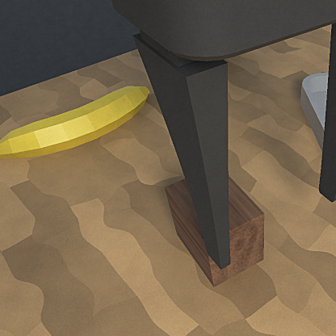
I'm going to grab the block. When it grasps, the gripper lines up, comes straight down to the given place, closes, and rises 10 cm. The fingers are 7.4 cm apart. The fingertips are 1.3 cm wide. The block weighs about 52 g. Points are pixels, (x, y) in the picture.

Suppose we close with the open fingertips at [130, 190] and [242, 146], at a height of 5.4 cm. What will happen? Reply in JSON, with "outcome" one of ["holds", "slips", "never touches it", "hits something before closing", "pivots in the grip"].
{"outcome": "never touches it"}
